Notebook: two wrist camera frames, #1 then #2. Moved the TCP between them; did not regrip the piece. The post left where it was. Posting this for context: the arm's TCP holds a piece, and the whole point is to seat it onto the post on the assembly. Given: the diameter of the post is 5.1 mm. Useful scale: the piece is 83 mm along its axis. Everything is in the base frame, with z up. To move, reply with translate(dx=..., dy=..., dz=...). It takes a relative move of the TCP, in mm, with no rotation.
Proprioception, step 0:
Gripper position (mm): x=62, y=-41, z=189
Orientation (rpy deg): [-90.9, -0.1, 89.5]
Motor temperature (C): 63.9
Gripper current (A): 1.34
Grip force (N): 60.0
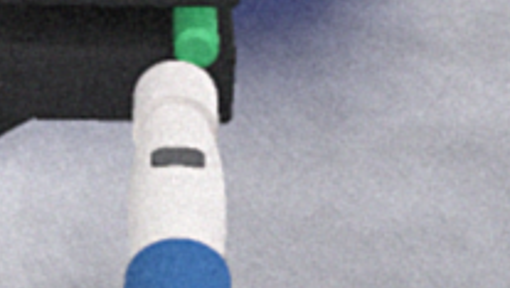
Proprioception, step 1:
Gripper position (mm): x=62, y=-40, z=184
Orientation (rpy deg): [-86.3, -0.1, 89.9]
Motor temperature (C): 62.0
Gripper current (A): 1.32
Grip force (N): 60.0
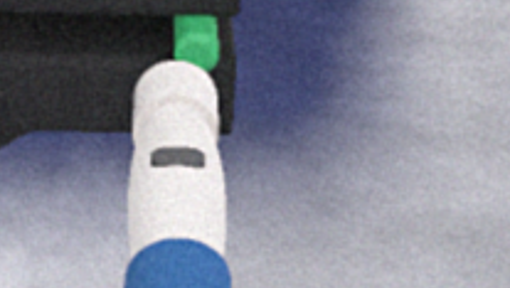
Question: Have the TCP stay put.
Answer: translate(dx=0, dy=0, dz=0)
